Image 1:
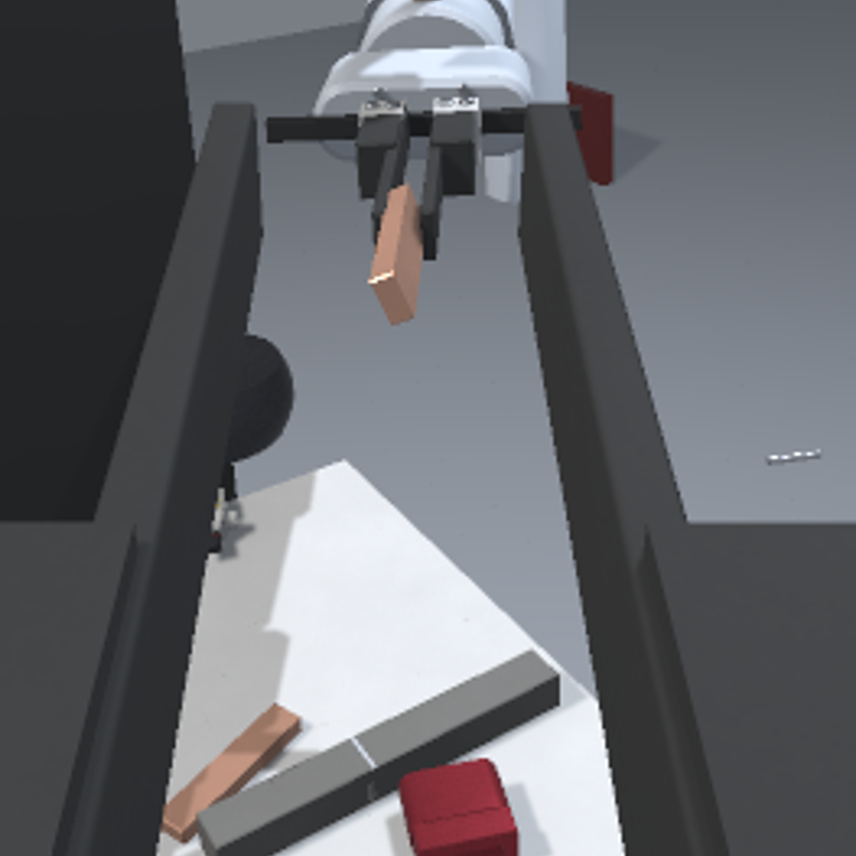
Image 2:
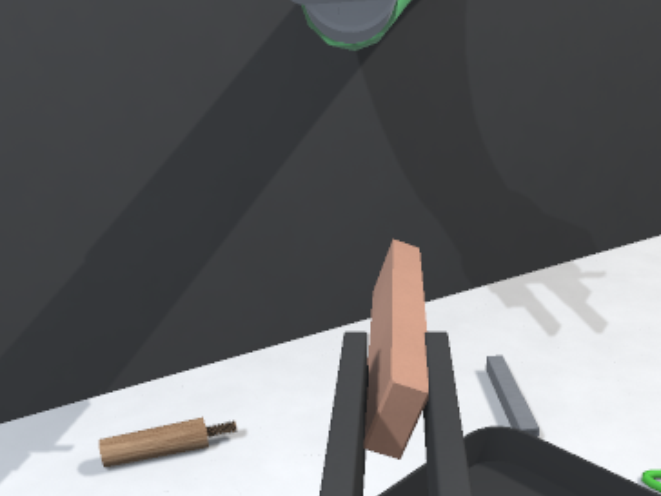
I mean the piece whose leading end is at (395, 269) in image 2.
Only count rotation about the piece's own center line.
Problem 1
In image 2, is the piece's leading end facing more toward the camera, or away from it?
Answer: Away
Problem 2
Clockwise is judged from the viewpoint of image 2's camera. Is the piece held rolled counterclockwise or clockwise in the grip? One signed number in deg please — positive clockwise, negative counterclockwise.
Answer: 20
